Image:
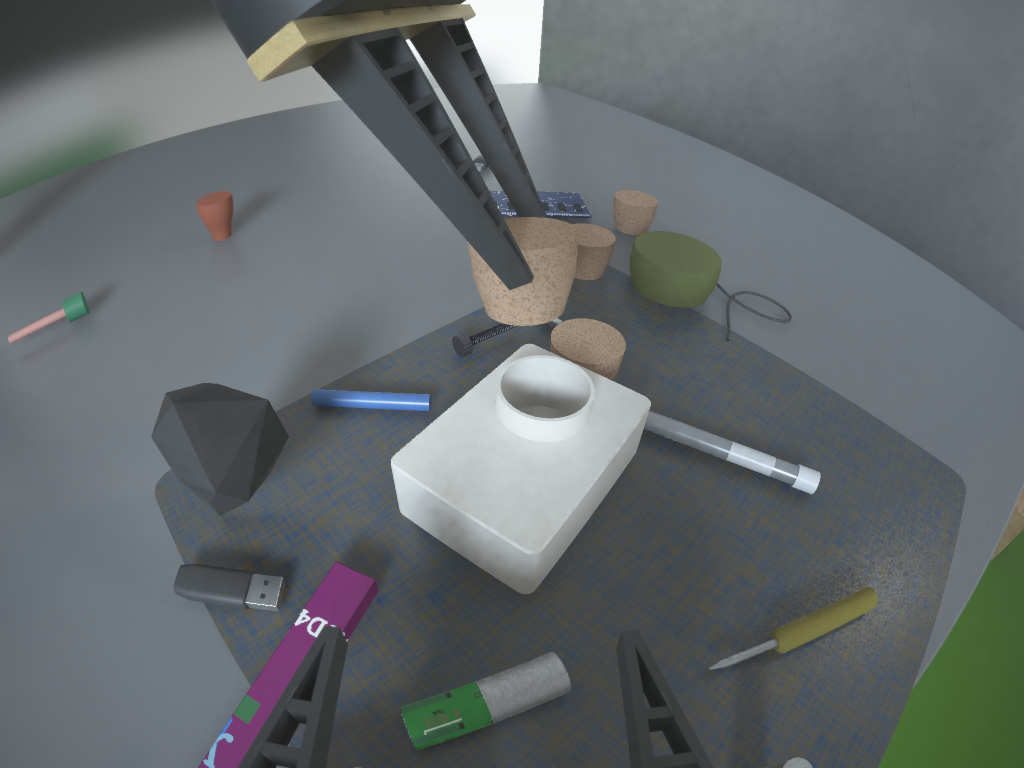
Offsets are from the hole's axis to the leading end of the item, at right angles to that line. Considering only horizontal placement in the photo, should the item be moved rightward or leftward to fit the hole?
It should be moved rightward.
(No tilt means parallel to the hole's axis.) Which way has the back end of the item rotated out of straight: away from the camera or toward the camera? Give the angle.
Away from the camera, 7°
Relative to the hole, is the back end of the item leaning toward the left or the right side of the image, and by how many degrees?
Toward the left side, 6 degrees
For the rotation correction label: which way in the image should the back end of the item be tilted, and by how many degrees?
Right, 6°
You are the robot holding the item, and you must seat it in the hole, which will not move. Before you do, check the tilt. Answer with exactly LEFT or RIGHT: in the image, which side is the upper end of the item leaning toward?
LEFT
